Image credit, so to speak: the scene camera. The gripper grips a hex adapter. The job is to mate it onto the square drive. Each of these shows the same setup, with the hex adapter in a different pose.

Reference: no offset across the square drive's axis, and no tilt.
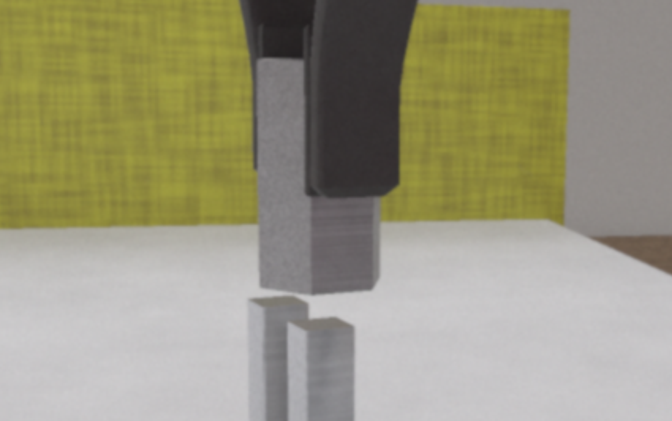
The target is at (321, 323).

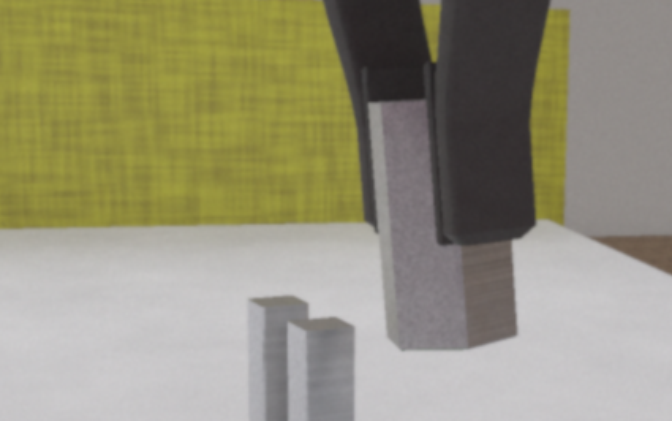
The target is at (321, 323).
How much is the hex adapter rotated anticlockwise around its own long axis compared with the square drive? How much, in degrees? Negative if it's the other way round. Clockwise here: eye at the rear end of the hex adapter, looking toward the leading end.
16.0

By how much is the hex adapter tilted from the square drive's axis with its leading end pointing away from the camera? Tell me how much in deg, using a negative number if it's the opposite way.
-2.2

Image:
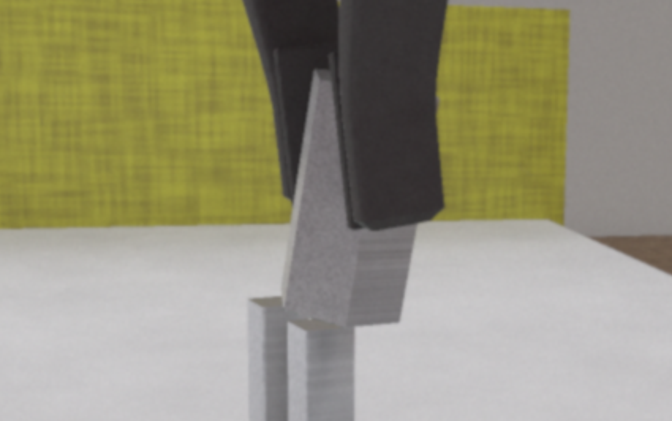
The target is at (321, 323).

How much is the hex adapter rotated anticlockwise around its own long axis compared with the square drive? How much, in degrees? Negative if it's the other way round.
13.1

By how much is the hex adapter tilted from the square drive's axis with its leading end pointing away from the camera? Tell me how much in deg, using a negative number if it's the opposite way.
6.0

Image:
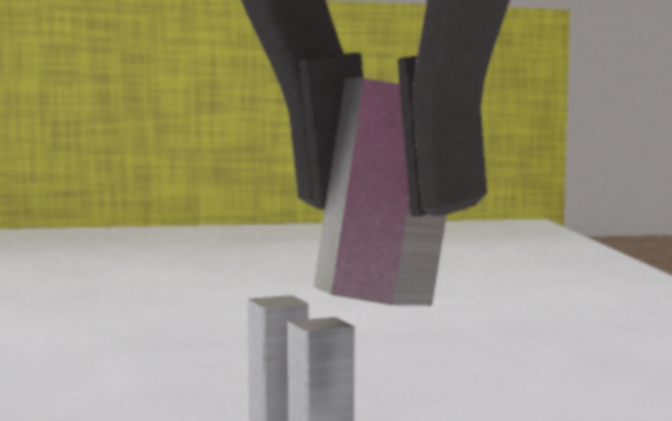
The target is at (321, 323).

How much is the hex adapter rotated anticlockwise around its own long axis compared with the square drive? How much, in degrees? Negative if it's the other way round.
24.1

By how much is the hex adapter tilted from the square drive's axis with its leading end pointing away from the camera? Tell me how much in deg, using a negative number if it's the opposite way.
-5.3

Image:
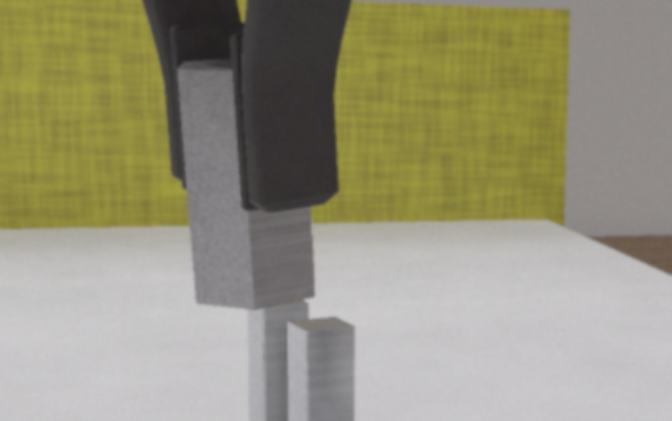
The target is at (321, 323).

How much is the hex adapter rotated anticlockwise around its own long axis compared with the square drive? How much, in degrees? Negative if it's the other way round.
8.6

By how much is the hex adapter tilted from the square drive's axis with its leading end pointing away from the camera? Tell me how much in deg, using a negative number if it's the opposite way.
4.4

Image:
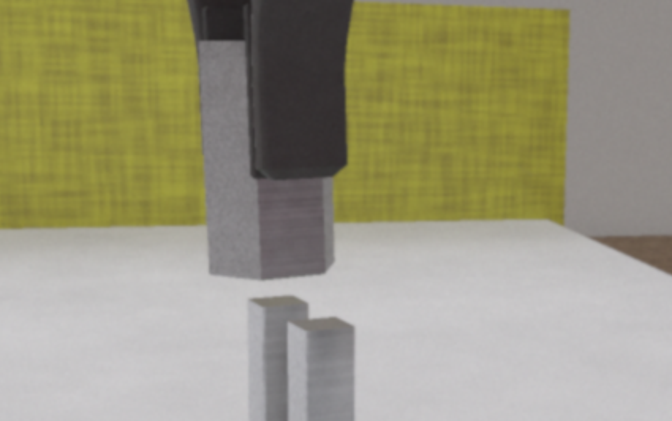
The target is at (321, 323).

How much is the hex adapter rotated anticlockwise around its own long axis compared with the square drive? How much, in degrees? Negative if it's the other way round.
0.0

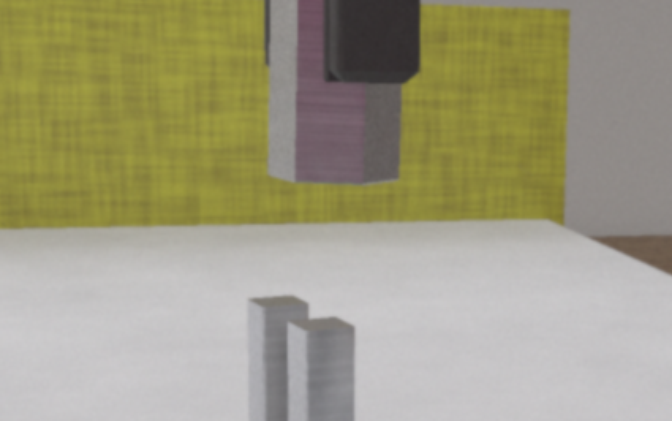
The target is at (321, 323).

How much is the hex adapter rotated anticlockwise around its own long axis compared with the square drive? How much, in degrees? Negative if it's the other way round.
-27.2

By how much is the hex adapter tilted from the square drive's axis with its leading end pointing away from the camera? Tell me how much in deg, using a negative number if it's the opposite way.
-0.1

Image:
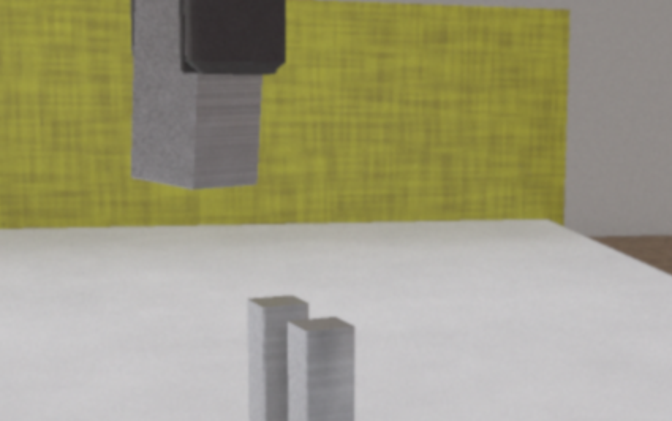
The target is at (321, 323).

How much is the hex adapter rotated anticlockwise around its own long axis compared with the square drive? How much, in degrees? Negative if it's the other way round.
11.2

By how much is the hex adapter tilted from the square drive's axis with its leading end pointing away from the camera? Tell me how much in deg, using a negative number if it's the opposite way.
7.6
